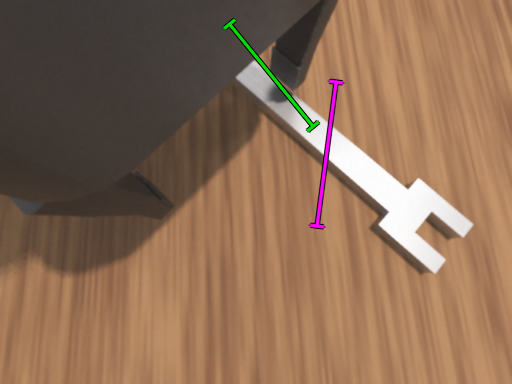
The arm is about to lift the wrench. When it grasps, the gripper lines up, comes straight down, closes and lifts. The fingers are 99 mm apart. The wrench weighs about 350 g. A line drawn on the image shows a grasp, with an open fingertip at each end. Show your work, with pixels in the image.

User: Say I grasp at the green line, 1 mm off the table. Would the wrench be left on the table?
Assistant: Open fingertips: (229, 24) and (313, 126)
Way in: a finger hits the wrench at (305, 130).
Answer: Yes
